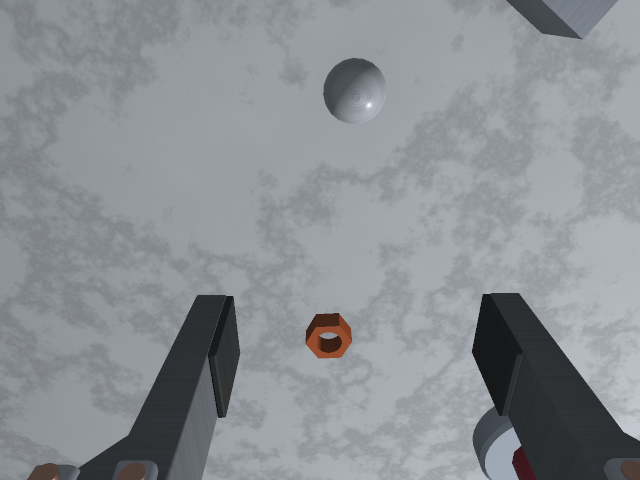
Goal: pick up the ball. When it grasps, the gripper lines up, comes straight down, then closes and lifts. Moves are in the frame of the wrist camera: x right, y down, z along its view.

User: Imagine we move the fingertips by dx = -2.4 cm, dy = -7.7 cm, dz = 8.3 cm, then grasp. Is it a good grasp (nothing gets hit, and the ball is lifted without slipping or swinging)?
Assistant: No.

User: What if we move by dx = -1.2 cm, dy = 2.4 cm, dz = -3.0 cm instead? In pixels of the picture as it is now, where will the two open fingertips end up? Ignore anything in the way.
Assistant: [163, 454] and [470, 452]

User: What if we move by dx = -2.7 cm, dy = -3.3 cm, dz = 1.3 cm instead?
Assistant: [163, 215] and [380, 213]
